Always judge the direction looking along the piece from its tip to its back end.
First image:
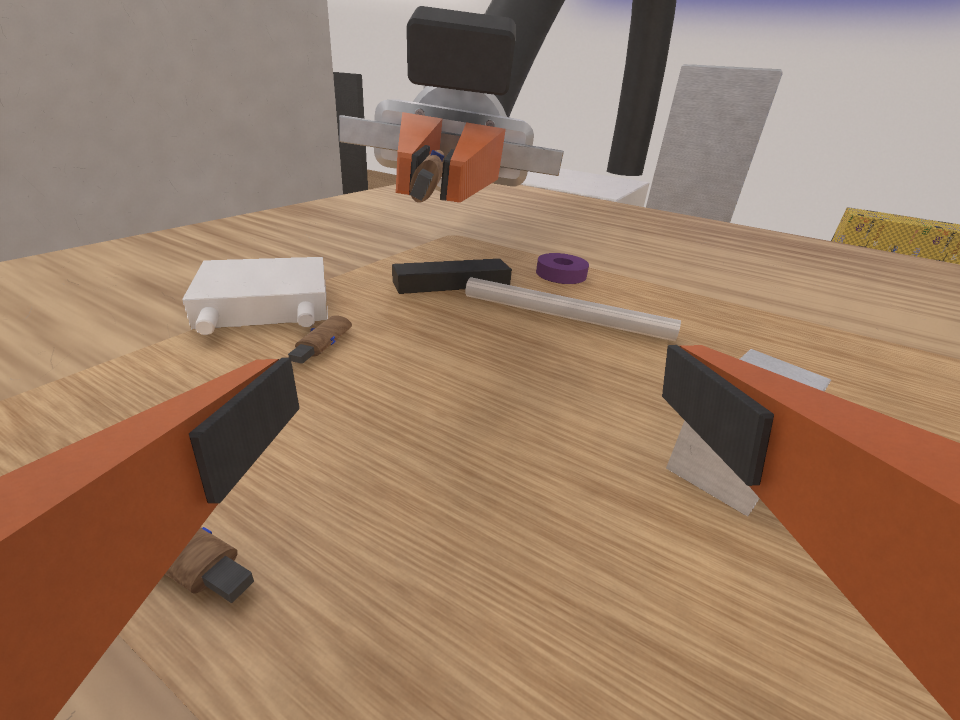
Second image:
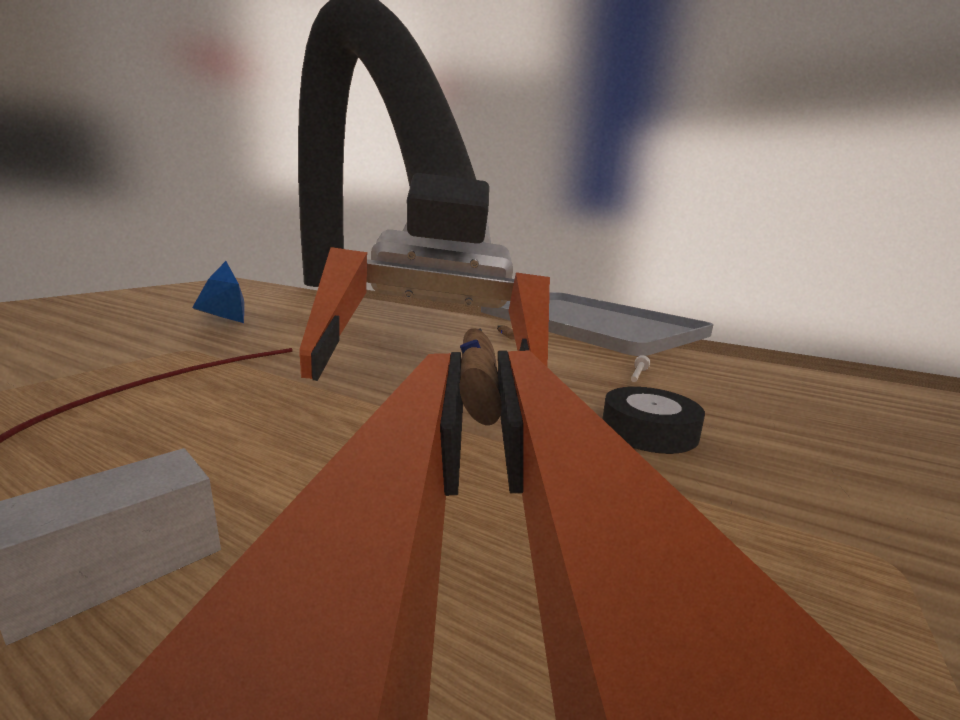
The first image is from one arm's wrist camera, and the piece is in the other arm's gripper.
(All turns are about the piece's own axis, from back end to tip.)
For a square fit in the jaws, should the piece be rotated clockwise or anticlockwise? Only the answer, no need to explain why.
anticlockwise
